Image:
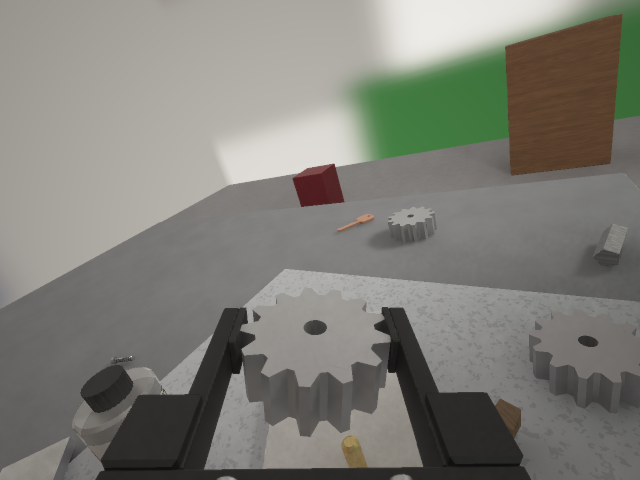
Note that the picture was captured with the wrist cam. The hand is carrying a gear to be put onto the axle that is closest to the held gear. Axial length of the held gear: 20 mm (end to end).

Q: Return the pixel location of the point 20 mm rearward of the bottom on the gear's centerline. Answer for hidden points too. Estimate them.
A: (315, 328)

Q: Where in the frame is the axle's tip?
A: (349, 441)

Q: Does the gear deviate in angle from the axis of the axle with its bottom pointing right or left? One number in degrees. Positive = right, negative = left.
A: -16

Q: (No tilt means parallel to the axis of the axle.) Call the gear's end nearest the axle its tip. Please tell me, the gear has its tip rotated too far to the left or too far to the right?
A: Too far to the left.

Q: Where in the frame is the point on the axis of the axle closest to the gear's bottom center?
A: (322, 369)

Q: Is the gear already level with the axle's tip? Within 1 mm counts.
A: no

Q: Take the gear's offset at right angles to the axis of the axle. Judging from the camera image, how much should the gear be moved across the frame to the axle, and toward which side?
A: 2.9 mm toward the right

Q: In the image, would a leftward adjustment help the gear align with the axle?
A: No

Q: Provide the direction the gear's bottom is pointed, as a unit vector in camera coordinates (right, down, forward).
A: [-0.01, 0.92, 0.40]

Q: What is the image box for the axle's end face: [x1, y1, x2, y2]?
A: [344, 436, 354, 446]

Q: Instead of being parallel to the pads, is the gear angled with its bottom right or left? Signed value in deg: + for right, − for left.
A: 0

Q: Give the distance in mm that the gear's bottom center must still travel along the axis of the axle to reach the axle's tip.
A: 43.0 mm

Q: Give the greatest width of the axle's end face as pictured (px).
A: 10 px

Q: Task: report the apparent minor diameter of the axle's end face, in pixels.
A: 9 px

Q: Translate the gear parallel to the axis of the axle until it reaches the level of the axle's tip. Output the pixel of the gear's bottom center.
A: (342, 444)

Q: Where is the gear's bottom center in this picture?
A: (315, 371)

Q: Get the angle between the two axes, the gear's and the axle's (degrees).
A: 16°
